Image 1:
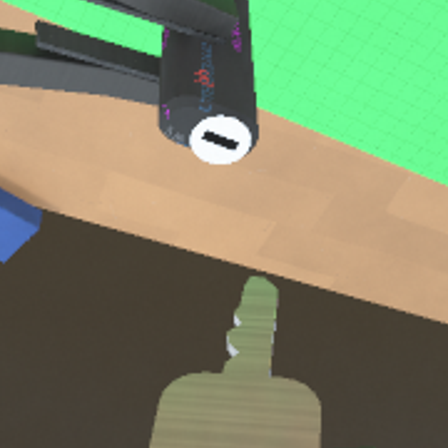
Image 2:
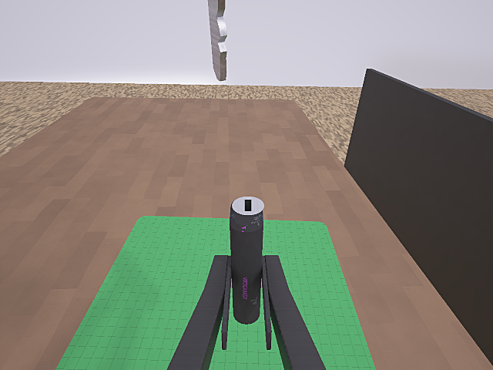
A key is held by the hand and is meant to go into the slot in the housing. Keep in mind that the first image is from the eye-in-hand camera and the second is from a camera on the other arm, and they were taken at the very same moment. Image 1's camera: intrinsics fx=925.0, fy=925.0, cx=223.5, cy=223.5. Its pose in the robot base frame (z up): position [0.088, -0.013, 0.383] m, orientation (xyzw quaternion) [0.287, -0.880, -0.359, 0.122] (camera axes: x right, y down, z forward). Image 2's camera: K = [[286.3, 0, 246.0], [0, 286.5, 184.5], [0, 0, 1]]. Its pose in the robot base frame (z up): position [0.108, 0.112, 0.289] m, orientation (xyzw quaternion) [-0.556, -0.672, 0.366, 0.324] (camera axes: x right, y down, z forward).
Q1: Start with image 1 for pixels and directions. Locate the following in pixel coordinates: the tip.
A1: [257, 281]
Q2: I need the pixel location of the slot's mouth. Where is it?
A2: [220, 140]
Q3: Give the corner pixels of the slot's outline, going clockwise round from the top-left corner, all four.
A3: [206, 129], [240, 142], [234, 151], [200, 138]
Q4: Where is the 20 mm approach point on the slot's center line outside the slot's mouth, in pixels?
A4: [222, 197]
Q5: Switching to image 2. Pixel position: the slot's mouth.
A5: [248, 205]
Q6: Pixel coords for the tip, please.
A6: [221, 79]
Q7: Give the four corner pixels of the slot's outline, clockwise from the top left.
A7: [244, 199], [251, 199], [251, 211], [244, 211]
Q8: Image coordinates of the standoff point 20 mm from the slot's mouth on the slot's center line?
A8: [248, 164]
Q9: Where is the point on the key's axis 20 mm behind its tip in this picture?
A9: [217, 13]
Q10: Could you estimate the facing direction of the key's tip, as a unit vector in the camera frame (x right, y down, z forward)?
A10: [0.01, 0.76, 0.65]
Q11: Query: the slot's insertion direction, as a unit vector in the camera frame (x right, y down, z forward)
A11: [0.00, 0.85, 0.52]
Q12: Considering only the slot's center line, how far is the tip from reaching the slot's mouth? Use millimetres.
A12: 52 mm
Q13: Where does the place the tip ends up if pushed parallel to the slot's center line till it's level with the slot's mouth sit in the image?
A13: [226, 202]
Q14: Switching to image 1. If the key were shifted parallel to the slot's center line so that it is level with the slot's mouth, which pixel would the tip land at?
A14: [246, 113]
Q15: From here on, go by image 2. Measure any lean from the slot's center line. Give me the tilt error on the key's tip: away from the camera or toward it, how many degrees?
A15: Away from the camera, 9°
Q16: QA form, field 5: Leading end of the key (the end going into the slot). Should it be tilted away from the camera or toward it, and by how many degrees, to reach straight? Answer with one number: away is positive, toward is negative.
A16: -9°
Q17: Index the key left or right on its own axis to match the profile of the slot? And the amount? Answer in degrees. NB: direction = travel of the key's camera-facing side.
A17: left, 28°
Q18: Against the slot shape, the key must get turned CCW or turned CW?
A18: CW
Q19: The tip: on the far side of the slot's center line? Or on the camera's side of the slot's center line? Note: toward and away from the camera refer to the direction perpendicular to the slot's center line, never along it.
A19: far side
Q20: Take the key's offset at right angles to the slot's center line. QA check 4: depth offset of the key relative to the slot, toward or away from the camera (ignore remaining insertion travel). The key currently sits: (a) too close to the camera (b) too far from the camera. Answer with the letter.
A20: b
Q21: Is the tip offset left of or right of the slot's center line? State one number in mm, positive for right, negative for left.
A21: -9
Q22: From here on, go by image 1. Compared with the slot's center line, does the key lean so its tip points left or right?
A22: right
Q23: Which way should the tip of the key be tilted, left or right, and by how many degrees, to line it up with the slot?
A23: Left, 8 degrees
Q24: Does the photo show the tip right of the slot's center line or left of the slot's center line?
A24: right
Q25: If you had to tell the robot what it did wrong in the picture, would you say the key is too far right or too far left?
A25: I'd say it's too far right.
